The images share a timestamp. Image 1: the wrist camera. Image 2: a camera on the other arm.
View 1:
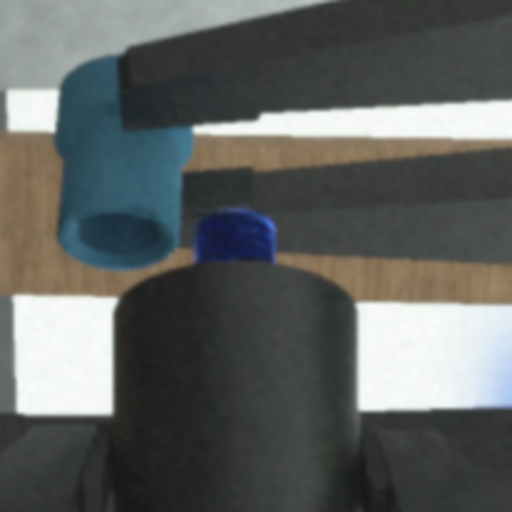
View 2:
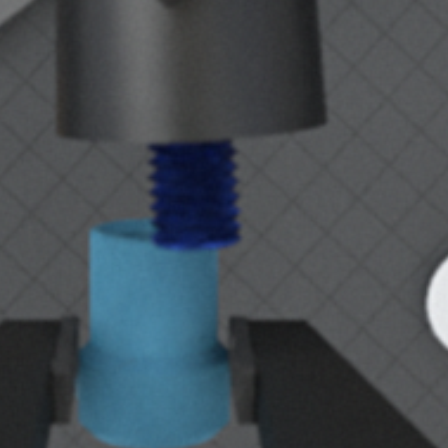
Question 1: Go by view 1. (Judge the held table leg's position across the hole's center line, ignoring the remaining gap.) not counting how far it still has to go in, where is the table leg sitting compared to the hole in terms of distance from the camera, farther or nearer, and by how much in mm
nearer, 5.3 mm

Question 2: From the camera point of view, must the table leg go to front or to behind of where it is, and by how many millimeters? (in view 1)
To behind, 5.3 mm

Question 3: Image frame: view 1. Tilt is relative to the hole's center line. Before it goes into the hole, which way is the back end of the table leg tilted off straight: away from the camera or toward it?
The back end is tilted 3° away from the camera.

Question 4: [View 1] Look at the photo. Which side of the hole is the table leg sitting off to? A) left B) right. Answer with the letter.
B

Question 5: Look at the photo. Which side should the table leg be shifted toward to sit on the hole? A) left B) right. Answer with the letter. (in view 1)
A
